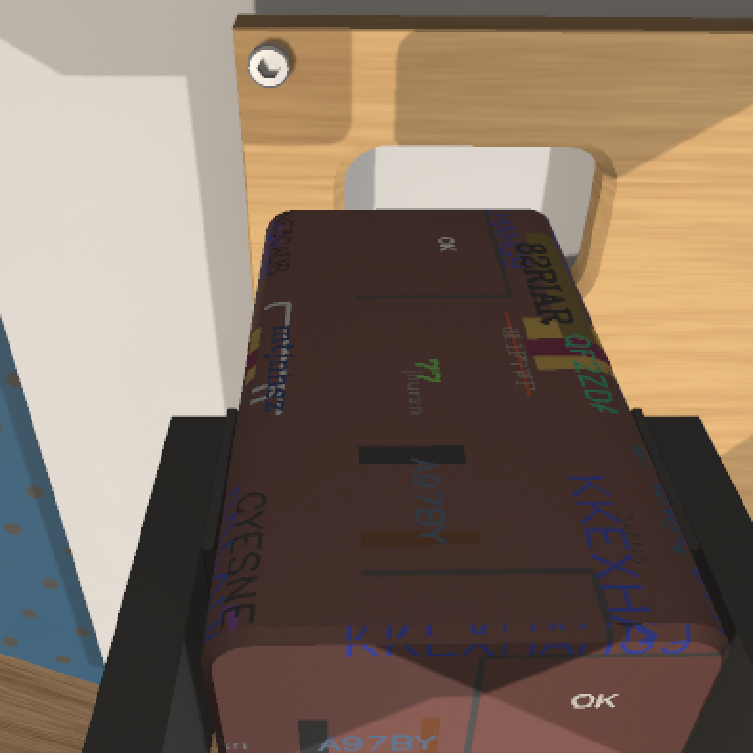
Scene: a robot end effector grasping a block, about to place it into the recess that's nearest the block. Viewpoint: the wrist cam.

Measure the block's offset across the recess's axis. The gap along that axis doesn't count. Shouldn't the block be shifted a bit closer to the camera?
No

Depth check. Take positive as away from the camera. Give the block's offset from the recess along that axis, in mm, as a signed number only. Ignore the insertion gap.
-11.3

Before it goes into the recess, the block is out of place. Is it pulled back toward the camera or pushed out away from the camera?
Pulled back

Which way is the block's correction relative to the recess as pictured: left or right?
Right

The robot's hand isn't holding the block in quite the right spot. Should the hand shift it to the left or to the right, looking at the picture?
It should shift it to the right.
